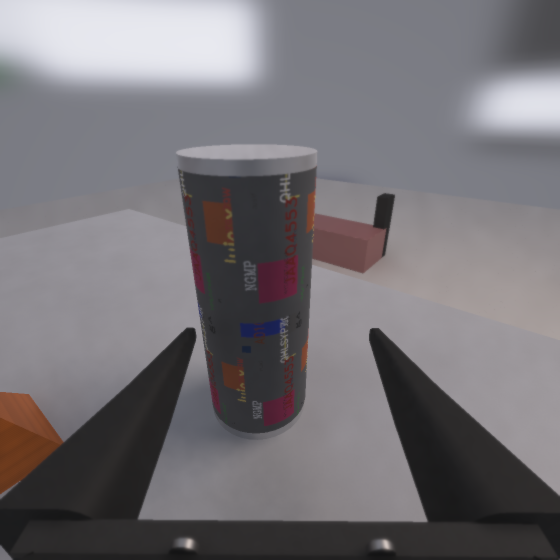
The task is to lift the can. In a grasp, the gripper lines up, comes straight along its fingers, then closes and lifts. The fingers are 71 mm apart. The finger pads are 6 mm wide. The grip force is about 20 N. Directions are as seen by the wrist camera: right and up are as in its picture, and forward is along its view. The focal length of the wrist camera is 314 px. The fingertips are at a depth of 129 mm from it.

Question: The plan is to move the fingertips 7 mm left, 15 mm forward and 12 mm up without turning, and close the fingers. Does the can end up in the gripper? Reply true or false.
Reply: true

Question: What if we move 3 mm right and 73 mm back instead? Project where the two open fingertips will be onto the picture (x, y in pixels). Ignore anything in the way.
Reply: (105, 400) and (503, 402)

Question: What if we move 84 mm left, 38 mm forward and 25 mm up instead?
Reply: (57, 274) and (190, 274)
